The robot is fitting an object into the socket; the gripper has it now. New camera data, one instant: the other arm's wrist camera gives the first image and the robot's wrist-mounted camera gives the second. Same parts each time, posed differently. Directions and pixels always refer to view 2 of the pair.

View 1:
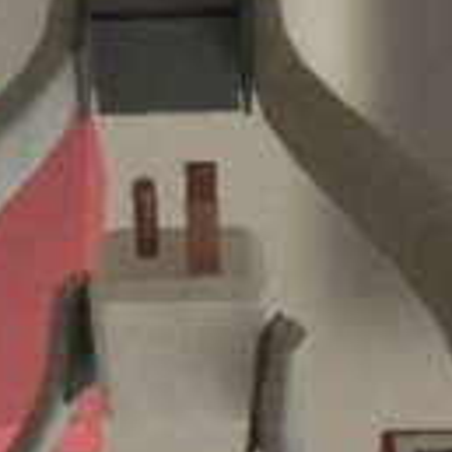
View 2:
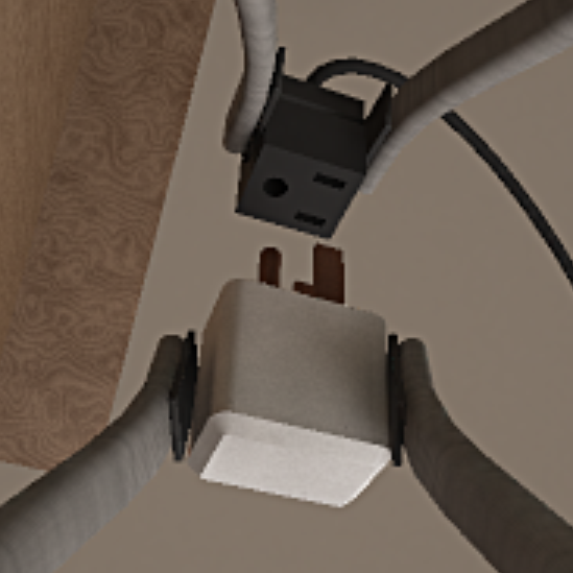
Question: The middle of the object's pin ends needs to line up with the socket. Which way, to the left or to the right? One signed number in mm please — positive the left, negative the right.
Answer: 0.0
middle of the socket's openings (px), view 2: [299, 194]
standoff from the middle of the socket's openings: 21.2 mm

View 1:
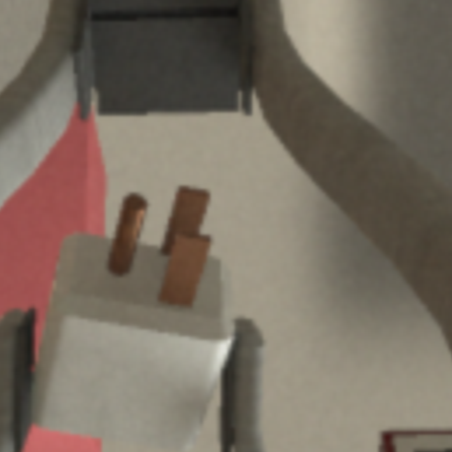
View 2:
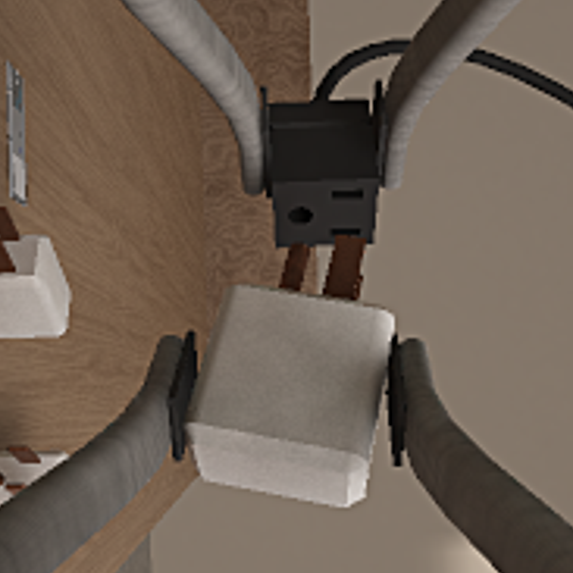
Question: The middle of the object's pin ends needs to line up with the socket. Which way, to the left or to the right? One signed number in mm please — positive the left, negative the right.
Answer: -0.3
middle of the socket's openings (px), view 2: [325, 214]
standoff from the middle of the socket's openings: 20.1 mm

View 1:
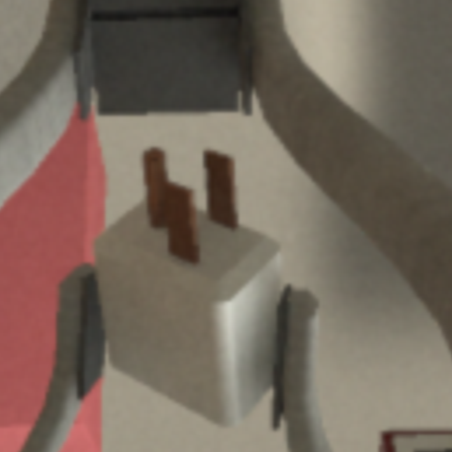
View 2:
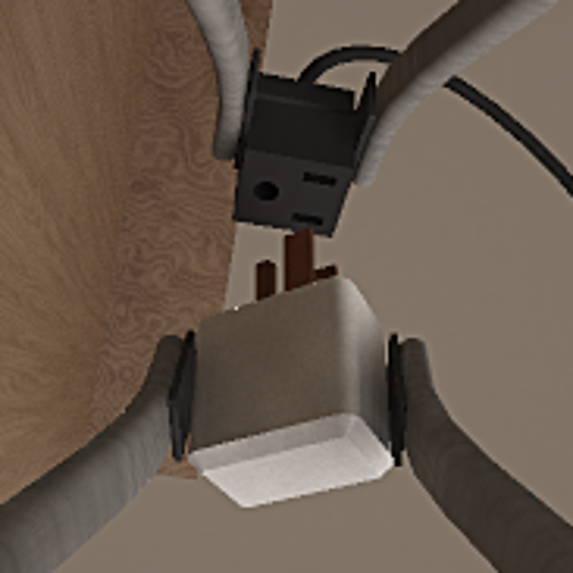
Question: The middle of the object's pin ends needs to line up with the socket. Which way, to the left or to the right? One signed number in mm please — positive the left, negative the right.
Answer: 0.4
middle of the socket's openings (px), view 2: [291, 195]
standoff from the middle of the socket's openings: 17.7 mm

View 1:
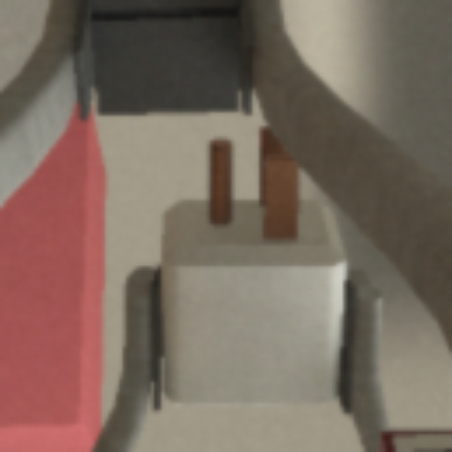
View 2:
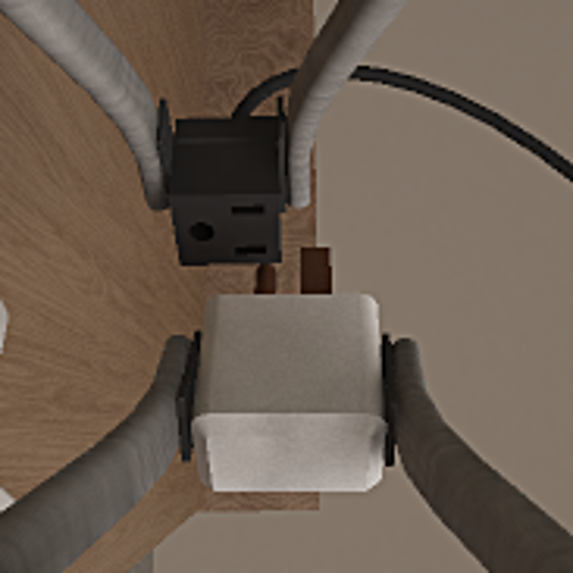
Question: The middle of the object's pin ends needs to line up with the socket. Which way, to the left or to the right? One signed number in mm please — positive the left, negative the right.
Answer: 14.9
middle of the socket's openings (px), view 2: [227, 231]
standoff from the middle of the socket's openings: 13.0 mm
